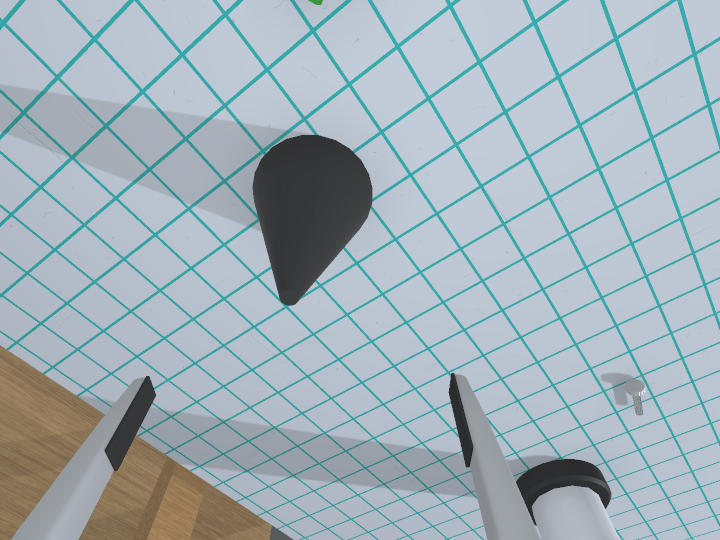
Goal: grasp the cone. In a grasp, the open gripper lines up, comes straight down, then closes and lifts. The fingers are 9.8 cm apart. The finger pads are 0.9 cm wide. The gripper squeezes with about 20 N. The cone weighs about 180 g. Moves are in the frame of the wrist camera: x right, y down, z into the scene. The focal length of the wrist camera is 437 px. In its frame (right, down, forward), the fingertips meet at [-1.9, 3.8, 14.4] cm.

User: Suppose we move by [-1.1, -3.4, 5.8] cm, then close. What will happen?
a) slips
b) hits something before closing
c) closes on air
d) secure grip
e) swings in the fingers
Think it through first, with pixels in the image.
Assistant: Open fingertips: [188, 278] and [400, 276]
Their height above the table: 9.5 cm
Way in: clear.
The fingers overlap it by 2.0 cm from their tips.
Width at the pads: 1.9 cm
Once gripped, the pads press on it about 15° from head-on.
Weight: about 180 g
Center of mass: [308, 216], 0.3 cm horizontally from the middle of where it's gripped
The pads can hold that.
Answer: d

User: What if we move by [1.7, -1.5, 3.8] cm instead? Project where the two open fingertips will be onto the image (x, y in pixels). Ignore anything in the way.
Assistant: [236, 324] and [471, 322]

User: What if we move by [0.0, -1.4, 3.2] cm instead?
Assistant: [191, 330] and [433, 328]

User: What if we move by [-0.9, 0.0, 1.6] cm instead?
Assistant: [150, 373] and [417, 371]
